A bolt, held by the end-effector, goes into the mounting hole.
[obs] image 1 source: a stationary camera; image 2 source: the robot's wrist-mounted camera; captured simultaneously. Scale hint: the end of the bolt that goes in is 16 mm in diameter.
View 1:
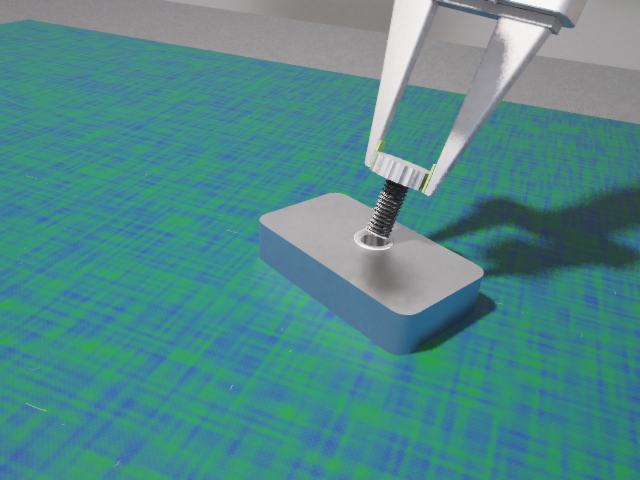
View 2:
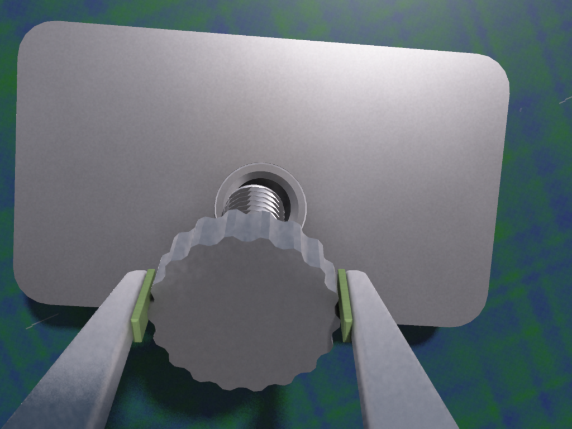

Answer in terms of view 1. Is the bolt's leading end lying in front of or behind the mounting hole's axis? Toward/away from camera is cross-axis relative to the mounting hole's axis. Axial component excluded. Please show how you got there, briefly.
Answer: Tip at (377, 233), mounting hole at (374, 238)
Gap along the axis ≈ 3.8 mm
Pushed straight in, it lands at (376, 239)
Its miss has a component of 0.8 px toward the viewer
Scale that way ≈ 0.79 px/mm
Offset = 0.8 / 0.79 = 1.0 mm
Final answer: In front

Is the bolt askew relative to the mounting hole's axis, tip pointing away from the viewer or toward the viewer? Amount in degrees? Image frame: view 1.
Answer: Toward, 17 degrees

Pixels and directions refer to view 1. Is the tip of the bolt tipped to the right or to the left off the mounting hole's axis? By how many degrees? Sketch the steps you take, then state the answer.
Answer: Tip at (377, 233)
30 mm back along its center line: (395, 188)
If it were straight, that would be at (383, 189)
The difference has a component of 12.5 px to the right
At about 1.69 px/mm, that's 12.5 / 1.69 = 7.4 mm
Its back end leans asin(7.4 / 30) = 14° that way, so its tip points to the left
Final answer: Left, 14 degrees

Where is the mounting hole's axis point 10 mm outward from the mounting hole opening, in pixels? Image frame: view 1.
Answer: (376, 223)

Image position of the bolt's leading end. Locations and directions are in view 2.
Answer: (254, 210)

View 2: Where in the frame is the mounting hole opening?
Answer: (260, 209)

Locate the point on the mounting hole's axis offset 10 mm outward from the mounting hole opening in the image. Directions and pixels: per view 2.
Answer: (260, 213)

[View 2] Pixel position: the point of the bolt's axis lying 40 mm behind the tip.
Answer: (245, 300)

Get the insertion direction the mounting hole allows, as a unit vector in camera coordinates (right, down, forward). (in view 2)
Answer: [-0.04, -0.12, 0.99]

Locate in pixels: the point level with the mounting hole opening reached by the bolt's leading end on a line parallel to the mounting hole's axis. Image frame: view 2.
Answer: (254, 208)

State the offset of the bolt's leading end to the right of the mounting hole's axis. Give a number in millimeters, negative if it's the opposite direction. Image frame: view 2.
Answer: -1.7

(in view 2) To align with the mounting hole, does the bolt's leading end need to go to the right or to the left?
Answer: Right
